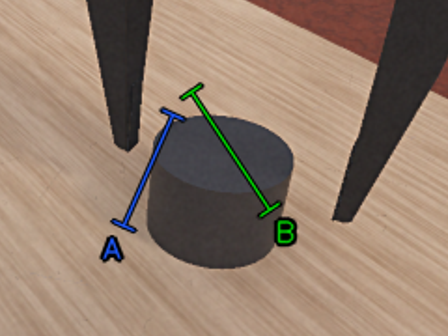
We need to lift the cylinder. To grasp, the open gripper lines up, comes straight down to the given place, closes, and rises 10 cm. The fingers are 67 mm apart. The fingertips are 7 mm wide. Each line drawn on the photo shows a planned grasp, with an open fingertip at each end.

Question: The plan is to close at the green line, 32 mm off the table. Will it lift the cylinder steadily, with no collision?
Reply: No
